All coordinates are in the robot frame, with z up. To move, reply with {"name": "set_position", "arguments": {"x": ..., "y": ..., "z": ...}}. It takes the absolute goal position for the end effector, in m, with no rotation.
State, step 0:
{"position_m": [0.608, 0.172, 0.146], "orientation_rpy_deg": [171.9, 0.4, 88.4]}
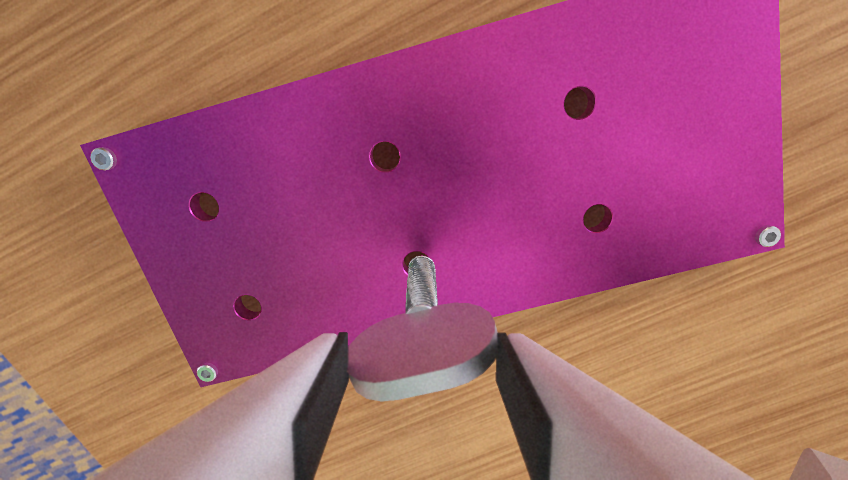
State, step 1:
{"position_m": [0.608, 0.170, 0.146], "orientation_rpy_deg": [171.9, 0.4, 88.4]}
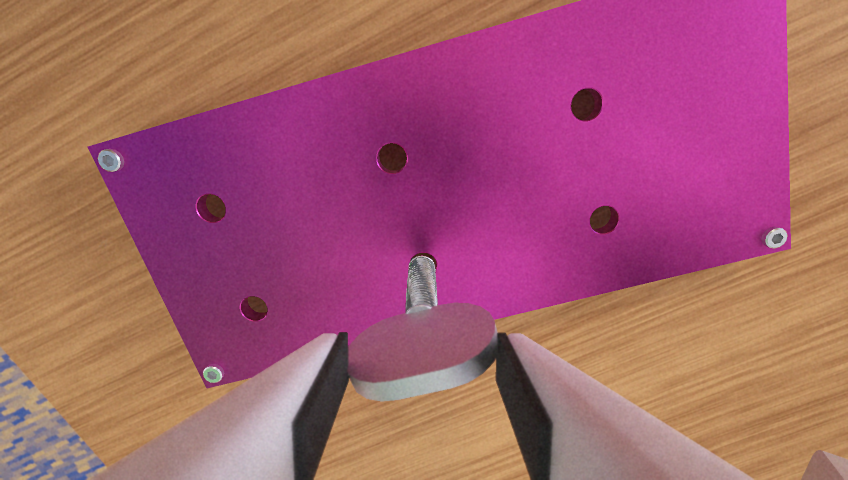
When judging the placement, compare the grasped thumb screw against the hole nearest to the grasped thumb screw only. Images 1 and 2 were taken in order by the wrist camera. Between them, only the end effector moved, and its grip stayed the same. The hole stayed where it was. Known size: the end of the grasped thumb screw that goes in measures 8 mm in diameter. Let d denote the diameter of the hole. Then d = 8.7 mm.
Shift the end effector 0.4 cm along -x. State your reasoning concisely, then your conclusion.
Now at [0.608, 0.170, 0.146]
Move by [-0.004, 0.000, 0.000]
x: 0.608 - 0.004 = 0.604
y: 0.170 + 0.000 = 0.170
z: 0.146 + 0.000 = 0.146
Final answer: {"name": "set_position", "arguments": {"x": 0.604, "y": 0.170, "z": 0.146}}
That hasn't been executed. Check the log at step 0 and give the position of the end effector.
[0.608, 0.172, 0.146]
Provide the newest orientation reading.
[171.9, 0.4, 88.4]
